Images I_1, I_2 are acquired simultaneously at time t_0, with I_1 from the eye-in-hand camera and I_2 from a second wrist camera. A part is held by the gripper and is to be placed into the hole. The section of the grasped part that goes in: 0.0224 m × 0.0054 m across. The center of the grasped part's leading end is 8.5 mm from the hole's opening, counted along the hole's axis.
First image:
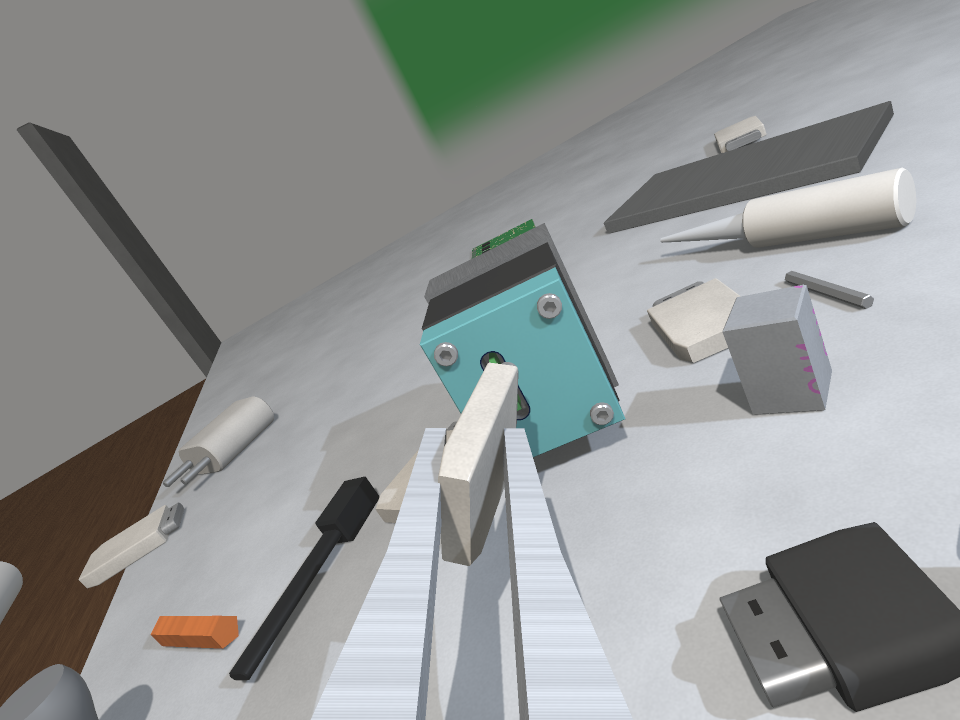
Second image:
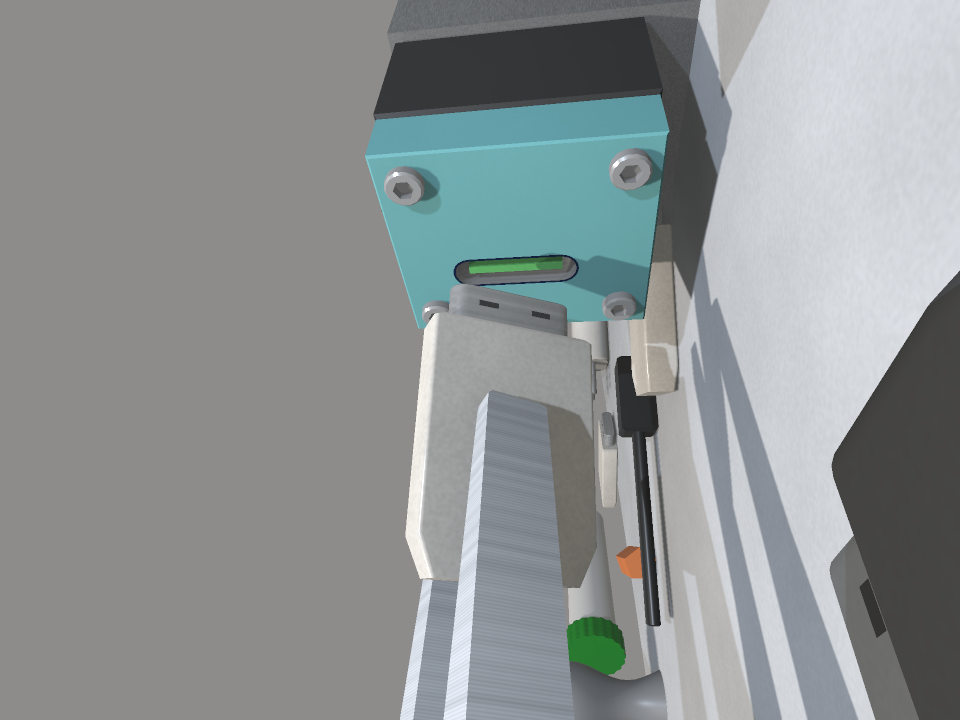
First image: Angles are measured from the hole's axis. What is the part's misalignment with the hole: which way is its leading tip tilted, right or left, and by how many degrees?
Right, 15 degrees

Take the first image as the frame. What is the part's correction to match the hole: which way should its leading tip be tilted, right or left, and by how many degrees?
Left, 15 degrees

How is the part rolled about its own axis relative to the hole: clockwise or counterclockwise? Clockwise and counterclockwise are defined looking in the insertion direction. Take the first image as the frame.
clockwise

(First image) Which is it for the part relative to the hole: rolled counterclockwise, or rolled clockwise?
clockwise

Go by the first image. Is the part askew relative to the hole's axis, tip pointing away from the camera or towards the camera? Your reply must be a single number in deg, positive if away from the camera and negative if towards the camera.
-5

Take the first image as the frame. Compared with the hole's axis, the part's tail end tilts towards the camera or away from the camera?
away

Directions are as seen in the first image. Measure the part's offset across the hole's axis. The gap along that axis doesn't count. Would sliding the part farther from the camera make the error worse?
No

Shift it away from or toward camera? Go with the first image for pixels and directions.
Away

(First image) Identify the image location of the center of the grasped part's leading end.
(508, 397)

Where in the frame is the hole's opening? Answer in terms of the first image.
(505, 386)

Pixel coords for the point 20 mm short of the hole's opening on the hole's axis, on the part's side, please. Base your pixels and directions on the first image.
(507, 421)

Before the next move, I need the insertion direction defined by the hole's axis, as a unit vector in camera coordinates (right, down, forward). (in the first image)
[0.02, -0.41, 0.91]

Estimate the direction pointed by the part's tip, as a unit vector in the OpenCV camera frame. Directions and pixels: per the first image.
[0.26, -0.48, 0.84]

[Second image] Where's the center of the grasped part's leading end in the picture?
(510, 300)

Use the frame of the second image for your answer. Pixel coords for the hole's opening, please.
(515, 270)

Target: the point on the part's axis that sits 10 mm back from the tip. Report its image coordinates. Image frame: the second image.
(508, 350)

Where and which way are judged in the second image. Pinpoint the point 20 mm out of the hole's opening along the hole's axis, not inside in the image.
(513, 352)

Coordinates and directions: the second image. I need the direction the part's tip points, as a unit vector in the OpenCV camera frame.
[0.05, -0.92, 0.38]

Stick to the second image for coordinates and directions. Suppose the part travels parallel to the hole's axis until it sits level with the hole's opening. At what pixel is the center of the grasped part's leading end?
(511, 267)

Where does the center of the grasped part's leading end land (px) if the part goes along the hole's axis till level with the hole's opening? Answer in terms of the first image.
(507, 383)

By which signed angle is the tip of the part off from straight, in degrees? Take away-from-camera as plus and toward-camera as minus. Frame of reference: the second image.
-15°

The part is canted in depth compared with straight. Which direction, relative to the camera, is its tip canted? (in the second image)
Toward the camera
